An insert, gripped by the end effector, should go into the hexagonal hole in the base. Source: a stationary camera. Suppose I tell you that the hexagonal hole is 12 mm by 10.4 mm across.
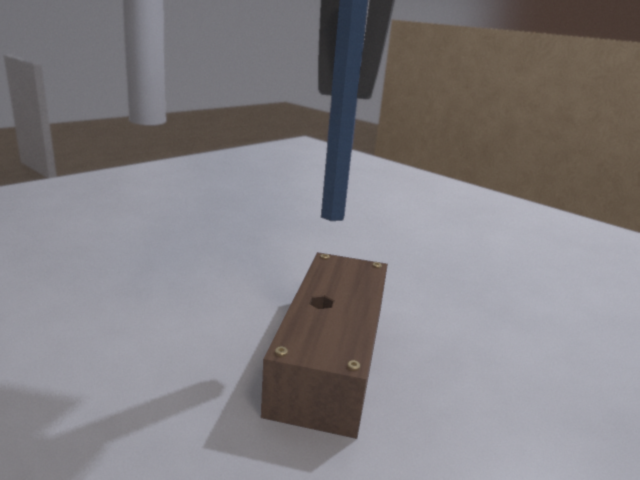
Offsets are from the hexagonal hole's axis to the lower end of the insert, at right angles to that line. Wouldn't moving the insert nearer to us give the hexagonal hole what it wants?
Yes

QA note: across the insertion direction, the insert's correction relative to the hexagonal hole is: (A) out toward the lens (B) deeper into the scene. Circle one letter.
A

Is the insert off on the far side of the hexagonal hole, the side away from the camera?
Yes

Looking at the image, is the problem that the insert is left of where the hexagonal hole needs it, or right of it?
It's right of it.
